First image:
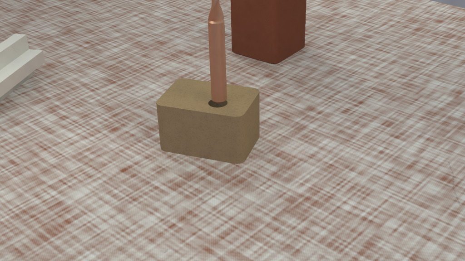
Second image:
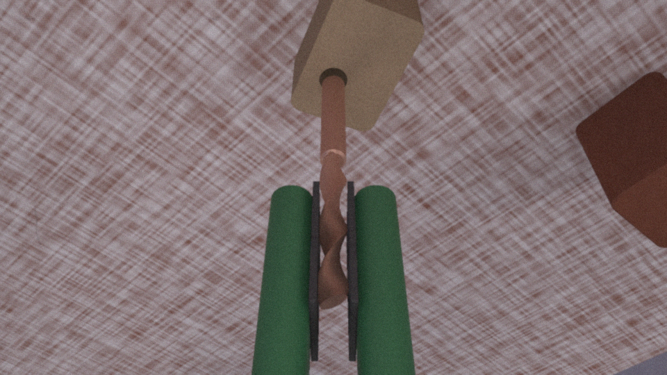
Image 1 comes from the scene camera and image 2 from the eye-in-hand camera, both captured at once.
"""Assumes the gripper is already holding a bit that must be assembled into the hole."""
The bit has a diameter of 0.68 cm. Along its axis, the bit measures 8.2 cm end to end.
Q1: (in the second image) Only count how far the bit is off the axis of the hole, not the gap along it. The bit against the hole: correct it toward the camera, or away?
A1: toward the camera
